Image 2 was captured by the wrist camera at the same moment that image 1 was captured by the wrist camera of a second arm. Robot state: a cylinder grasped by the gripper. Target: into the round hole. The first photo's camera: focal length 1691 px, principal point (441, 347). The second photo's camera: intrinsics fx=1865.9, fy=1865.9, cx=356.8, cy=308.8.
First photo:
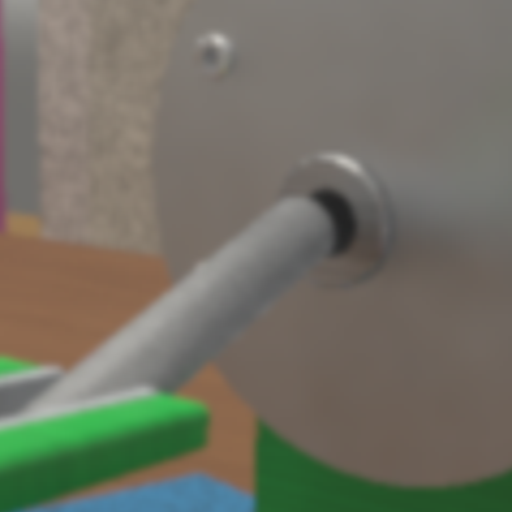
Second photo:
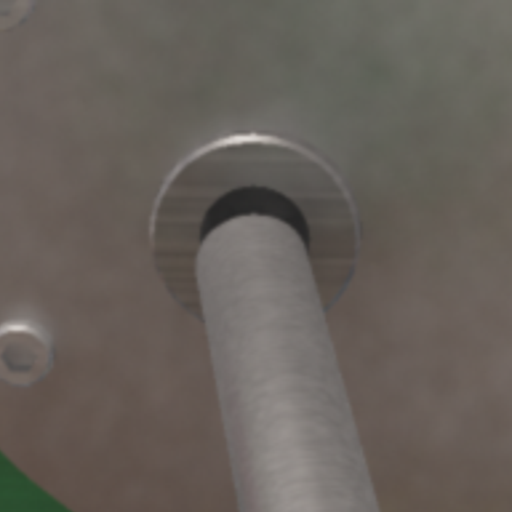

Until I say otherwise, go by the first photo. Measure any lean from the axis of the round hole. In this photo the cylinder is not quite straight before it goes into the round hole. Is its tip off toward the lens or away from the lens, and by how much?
Away from the lens, 6°

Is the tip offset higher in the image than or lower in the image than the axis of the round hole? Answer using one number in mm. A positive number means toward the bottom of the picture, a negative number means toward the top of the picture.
-0.1

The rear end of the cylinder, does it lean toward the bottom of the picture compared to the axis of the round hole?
yes

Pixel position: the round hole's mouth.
(327, 223)

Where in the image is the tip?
(304, 227)

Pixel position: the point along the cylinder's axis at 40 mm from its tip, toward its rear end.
(152, 358)

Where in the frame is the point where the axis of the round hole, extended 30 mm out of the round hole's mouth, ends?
(182, 255)

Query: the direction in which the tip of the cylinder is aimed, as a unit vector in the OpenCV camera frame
[0.35, -0.42, 0.84]

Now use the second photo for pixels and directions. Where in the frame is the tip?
(250, 258)

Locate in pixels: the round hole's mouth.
(254, 239)

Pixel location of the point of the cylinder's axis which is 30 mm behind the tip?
(302, 485)

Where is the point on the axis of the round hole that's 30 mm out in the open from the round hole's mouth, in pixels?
(227, 374)

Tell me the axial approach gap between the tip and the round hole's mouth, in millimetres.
5.1 mm

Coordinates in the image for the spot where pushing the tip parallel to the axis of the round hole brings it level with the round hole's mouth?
(254, 238)

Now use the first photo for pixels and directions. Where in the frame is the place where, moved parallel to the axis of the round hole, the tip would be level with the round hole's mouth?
(327, 222)
